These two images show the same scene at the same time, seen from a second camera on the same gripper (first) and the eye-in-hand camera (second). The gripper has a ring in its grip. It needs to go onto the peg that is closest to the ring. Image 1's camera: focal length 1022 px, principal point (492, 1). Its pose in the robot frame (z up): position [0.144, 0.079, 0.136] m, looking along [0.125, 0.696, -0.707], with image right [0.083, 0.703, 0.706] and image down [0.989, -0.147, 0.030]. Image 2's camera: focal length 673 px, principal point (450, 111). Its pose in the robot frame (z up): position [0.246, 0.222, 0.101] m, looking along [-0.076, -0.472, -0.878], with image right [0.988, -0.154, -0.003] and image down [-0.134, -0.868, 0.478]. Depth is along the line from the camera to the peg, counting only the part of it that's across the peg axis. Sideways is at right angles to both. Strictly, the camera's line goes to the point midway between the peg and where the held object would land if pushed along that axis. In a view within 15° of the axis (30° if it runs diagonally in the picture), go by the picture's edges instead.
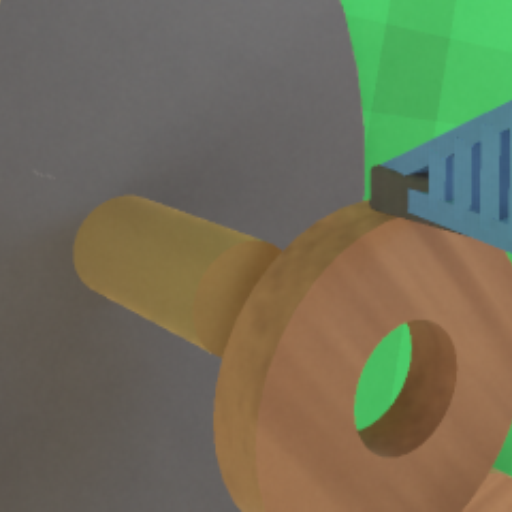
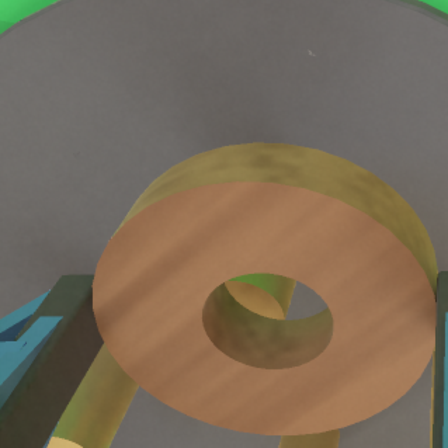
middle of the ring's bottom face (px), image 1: (362, 366)
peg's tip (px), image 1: (246, 299)
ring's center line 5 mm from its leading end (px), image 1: (385, 377)
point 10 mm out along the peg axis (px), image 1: (289, 318)
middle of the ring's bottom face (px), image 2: (282, 275)
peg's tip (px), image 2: (237, 315)
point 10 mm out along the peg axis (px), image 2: (219, 363)
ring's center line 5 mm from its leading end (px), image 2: (275, 299)
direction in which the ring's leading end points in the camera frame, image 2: [-0.02, -0.47, 0.88]
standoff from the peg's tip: 0.0064 m
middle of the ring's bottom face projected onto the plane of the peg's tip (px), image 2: (291, 247)
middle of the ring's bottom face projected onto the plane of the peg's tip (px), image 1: (334, 353)

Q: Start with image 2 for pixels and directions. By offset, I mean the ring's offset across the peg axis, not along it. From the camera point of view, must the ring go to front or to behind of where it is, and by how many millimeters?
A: To behind, 17.6 mm

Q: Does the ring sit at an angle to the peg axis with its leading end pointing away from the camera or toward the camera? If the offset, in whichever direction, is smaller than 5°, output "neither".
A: neither

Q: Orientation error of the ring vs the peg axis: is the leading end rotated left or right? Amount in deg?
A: left, 1°
